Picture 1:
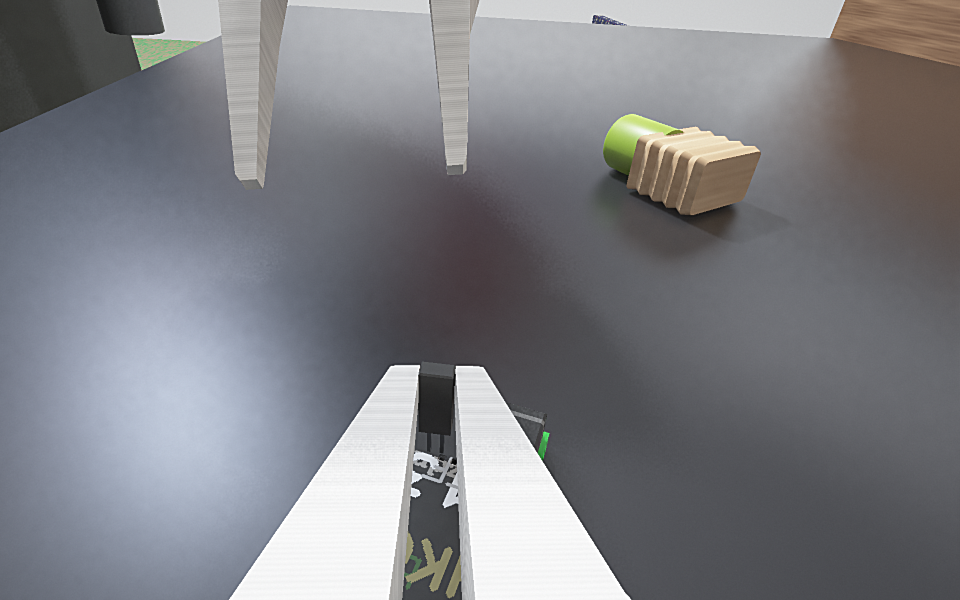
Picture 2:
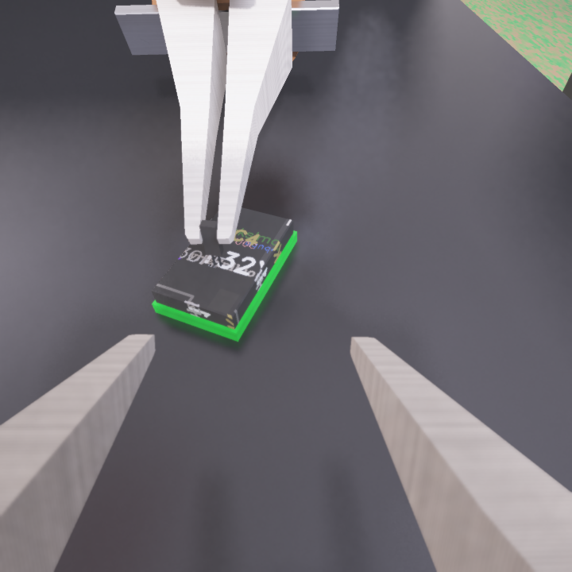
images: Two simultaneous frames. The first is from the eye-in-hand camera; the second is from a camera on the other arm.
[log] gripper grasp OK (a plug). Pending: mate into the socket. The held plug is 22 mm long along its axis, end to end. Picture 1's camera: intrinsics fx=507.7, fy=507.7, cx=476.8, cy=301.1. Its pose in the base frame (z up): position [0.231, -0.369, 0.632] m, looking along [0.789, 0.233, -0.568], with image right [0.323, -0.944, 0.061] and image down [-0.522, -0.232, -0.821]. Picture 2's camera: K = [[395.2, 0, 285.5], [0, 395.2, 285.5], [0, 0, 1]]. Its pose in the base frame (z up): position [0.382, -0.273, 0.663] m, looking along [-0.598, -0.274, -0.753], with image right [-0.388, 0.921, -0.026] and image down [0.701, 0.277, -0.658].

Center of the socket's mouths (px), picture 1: (448, 459)
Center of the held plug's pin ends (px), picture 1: (435, 450)
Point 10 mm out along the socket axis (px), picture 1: (449, 425)
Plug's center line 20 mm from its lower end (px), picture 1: (437, 376)
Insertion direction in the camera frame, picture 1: [-0.06, 0.82, 0.57]
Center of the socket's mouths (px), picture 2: (212, 265)
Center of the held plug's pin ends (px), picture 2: (217, 265)
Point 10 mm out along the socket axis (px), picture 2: (208, 247)
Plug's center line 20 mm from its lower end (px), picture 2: (209, 226)
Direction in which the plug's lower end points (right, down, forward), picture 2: [0.03, 0.66, 0.75]
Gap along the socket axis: 1.3 mm
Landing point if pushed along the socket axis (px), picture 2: (218, 267)
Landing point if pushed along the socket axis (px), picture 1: (435, 455)
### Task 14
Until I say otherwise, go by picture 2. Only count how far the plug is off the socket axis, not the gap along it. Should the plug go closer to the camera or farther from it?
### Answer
Farther
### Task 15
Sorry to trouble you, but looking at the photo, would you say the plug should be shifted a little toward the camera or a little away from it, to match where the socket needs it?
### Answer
away
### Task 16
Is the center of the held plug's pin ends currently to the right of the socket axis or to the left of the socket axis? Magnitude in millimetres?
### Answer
Right, 2.1 mm
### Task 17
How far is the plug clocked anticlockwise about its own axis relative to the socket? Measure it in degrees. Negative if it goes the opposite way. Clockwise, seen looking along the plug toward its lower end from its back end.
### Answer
13
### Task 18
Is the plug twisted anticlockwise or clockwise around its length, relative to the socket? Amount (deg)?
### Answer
Anticlockwise, 13°
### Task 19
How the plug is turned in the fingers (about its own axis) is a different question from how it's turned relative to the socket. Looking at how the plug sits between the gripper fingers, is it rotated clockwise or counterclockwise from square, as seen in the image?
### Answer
Clockwise
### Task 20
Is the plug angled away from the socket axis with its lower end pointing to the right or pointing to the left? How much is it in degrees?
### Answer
0°
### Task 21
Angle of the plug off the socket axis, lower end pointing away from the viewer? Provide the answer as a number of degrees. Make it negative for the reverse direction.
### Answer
0
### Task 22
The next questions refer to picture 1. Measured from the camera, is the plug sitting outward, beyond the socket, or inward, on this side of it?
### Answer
Outward
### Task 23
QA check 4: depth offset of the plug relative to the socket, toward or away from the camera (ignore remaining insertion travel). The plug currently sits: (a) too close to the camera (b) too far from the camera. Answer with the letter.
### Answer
b
